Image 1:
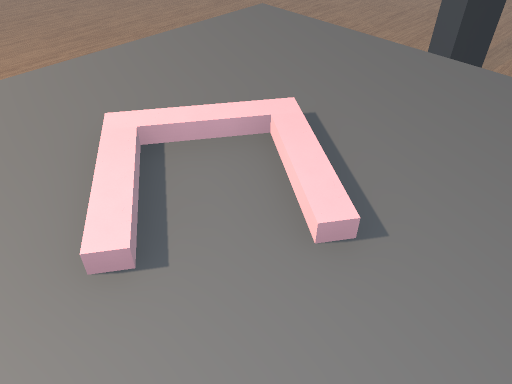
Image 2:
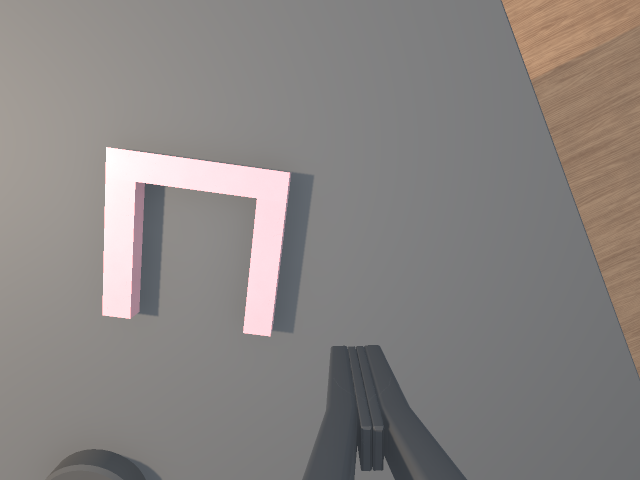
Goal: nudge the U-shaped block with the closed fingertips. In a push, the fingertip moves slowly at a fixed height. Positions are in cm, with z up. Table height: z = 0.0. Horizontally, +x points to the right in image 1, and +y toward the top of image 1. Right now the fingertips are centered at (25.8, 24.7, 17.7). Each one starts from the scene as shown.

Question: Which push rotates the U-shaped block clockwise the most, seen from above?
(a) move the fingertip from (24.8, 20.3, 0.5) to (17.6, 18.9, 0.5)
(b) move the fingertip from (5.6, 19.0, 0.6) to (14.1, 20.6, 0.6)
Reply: (a)

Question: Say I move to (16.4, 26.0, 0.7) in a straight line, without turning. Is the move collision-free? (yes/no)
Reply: no

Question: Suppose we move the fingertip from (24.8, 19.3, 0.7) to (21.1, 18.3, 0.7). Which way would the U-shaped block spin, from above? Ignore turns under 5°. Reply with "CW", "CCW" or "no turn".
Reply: CW

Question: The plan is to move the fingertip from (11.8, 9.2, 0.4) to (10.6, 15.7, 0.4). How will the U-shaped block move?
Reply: It slides, and turns clockwise by about 5° (seen from above).

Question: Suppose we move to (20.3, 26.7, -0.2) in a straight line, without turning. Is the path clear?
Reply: No.

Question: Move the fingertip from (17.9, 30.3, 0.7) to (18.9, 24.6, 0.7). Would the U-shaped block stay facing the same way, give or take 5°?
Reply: No.

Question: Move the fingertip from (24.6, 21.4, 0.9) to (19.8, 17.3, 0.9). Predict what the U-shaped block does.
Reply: It slides, and turns clockwise by about 20° (seen from above).

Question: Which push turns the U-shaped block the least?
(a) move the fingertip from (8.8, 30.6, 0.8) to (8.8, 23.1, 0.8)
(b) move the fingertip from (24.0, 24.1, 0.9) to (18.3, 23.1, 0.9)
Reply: (b)

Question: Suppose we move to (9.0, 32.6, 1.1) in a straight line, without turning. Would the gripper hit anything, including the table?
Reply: No

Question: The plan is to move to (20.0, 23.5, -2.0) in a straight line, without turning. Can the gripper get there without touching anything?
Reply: No
